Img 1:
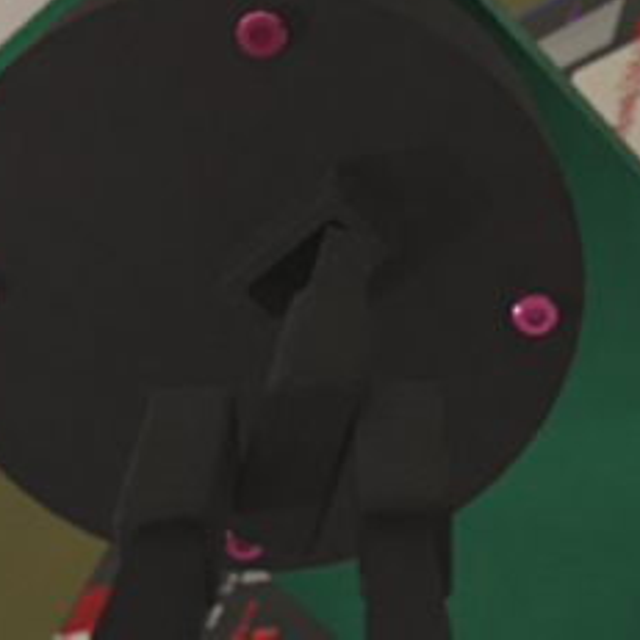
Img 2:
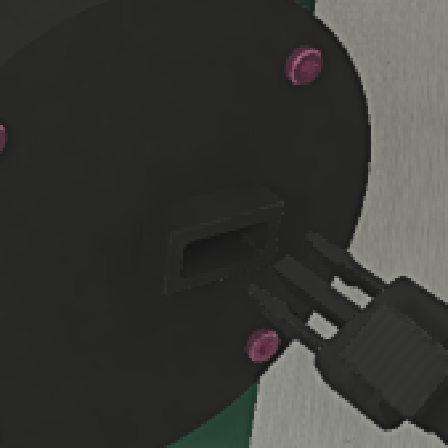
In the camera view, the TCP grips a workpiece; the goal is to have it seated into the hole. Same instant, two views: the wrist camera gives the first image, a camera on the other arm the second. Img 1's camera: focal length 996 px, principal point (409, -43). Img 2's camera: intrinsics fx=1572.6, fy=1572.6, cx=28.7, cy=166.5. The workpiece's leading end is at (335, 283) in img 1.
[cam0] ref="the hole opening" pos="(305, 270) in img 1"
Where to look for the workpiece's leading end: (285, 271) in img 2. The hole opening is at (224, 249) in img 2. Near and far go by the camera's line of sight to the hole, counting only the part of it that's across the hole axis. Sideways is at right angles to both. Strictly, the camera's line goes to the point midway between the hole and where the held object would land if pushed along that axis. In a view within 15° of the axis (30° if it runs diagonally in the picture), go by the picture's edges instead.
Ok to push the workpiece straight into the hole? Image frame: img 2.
No. Swing the workpiece's back end 4.1° toward the bottom of the picture and 4.5° further from the camera, pivoting on its leading end. Roll it 31.4° clockwise, as seen from its back end. Shift the workpiece 4.3 mm toward the bottom of the picture and 4.2 mm nearer to the camera. Then push it straight in.
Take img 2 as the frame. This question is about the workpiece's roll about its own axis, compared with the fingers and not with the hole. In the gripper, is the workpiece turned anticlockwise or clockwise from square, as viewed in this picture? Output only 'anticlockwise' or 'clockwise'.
clockwise
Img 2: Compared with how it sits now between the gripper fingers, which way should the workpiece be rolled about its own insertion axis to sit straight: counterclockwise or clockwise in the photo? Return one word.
counterclockwise
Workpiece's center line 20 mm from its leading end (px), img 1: (315, 368)
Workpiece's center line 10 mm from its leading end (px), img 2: (321, 298)
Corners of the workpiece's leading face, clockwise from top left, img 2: (245, 288), (310, 230), (324, 254), (260, 312)
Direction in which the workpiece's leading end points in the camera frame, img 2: [-0.47, -0.39, 0.79]
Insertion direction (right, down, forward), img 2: [-0.47, -0.48, 0.74]
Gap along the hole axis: 9.6 mm
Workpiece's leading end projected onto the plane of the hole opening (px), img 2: (253, 242)
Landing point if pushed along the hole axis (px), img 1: (338, 245)
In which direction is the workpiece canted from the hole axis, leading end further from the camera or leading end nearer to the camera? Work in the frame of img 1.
Further
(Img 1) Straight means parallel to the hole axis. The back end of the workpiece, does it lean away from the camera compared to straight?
No
